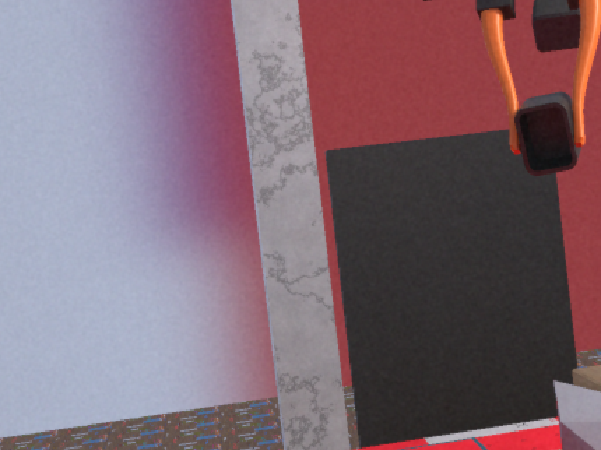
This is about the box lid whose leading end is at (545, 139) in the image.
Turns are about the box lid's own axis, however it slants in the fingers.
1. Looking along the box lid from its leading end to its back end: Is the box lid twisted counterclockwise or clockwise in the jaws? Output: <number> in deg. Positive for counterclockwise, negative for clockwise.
5
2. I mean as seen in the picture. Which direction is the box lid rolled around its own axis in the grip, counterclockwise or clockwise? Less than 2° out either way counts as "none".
counterclockwise
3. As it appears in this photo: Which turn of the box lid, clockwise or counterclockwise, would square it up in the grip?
clockwise
